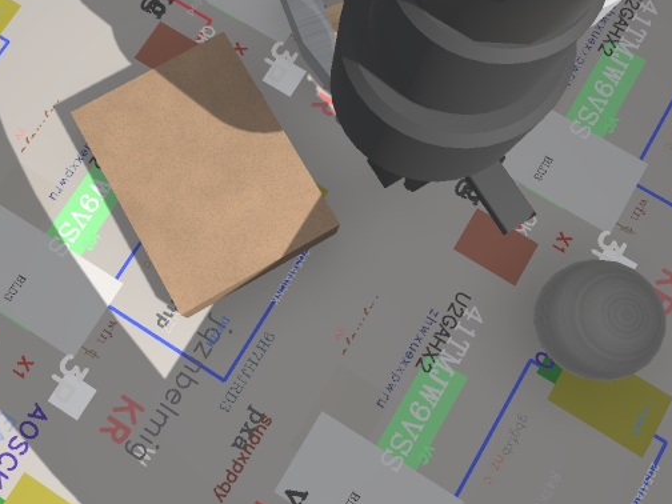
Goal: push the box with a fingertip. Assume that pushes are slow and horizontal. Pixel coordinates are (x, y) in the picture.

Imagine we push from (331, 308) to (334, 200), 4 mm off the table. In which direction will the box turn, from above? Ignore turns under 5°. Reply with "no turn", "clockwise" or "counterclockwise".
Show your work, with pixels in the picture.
In the picture, it goes mostly up.
The center of mass is at (205, 174). Projected to the push's height, it's at (207, 178).
The push's line passes right of the center of mass.
Pushing up, right of the center of mass, turns it counterclockwise.
Answer: counterclockwise
